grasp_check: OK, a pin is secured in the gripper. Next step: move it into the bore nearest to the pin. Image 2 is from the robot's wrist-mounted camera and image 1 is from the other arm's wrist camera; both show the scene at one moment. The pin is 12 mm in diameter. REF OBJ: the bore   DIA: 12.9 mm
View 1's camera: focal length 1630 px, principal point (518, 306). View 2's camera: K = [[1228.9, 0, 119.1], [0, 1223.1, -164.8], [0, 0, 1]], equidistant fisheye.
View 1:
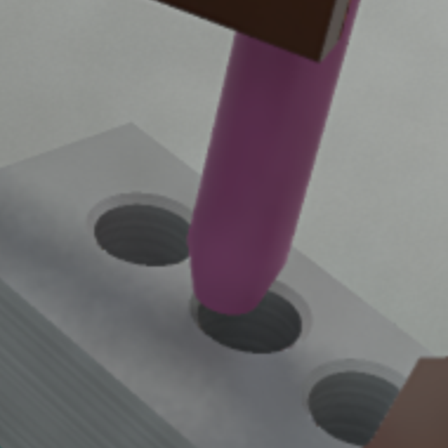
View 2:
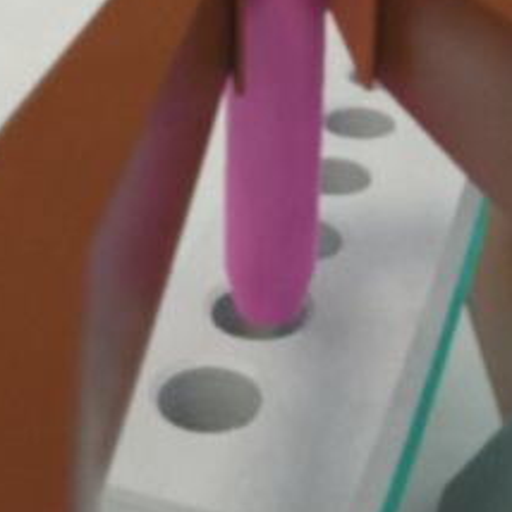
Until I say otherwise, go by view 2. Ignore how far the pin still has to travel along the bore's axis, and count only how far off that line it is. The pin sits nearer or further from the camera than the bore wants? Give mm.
Nearer, 3 mm.
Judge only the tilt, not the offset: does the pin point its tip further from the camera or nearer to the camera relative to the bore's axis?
Nearer
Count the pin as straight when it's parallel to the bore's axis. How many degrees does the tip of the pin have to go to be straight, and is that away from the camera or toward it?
2.4°, away from the camera
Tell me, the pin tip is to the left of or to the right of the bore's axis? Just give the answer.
Right
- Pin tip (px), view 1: (226, 291)
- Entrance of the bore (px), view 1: (251, 312)
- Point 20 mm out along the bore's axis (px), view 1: (279, 180)
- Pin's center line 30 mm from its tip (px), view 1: (278, 88)
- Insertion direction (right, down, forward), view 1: [-0.26, 0.76, 0.60]
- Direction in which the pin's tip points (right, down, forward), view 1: [-0.30, 0.74, 0.60]
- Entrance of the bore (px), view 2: (258, 306)
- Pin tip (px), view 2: (268, 307)
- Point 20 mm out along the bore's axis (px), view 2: (263, 181)
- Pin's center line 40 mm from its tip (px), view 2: (275, 27)
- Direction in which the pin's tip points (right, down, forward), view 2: [0.02, 0.98, 0.21]
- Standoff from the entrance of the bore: 2 mm
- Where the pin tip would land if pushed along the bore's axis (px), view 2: (267, 320)
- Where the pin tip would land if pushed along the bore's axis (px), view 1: (223, 305)
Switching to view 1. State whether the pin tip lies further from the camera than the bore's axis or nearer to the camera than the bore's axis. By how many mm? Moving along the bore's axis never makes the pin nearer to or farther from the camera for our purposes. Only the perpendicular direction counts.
0 mm
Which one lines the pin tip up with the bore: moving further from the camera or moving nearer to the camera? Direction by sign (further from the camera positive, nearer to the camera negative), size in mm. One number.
0
